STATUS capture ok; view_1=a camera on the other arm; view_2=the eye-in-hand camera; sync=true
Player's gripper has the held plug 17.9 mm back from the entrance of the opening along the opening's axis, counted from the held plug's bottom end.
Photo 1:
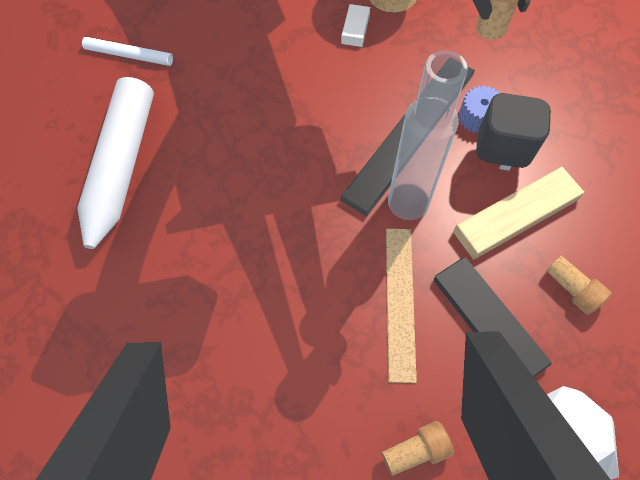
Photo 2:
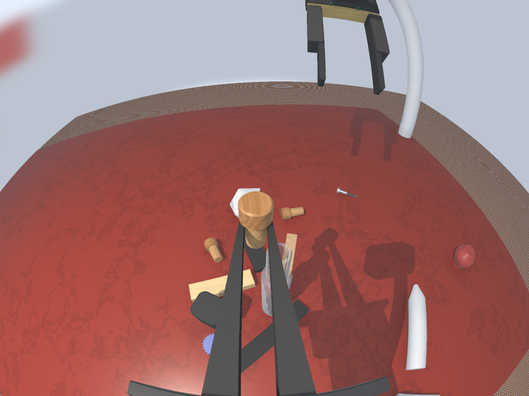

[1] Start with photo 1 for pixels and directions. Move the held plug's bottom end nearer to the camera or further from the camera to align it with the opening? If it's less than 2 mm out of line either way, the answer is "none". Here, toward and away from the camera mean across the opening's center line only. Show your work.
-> Photo 1: bottom at (491, 27), opening at (446, 66)
Photo 2: bottom at (255, 240), opening at (279, 252)
Let g be the gap along the axis, d the offset away from photo 1's camera, and s the offset to the right in photo 1
s ≈ 13.0 mm
In photo 1 it looks 18.4 mm out along the axis: 0.67 g + 0.74 d - 0.03 s = 18.4
In photo 2 it looks 6.3 mm out along the axis: 0.52 g - 0.79 d + 0.33 s = 6.3
Solving: g = 17.9 mm, d = 9.2 mm
Final answer: nearer

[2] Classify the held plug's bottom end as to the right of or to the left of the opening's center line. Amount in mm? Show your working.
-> Bottom at (491, 27), opening at (446, 66)
Gap along the axis ≈ 17.9 mm
Pushed straight in, it lands at (480, 58)
Its miss has a component of 30.1 px to the right
Scale that way ≈ 2.31 px/mm
Offset = 30.1 / 2.31 = 13.0 mm
Final answer: right, 13.0 mm

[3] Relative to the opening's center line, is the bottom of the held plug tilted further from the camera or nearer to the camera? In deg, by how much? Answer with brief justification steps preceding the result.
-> Bottom at (491, 27)
10 mm back along its center line: (497, 9)
If it were straight, that would be at (498, 9)
The difference has a component of 0.4 px nearer to the camera
At about 1.89 px/mm, that's 0.4 / 1.89 = 0.2 mm
Its top leans asin(0.2 / 10) = 1° that way, so its bottom points further from the camera
Final answer: further, 1 degree
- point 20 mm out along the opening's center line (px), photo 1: (456, 32)
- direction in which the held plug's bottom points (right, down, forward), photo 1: [0.05, 0.39, 0.92]
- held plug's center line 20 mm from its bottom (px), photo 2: (255, 220)
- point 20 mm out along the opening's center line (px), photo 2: (280, 236)
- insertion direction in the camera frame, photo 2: [0.02, 0.73, 0.68]
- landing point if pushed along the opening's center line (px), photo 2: (256, 254)

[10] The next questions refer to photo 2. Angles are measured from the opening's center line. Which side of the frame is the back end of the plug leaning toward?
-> Right
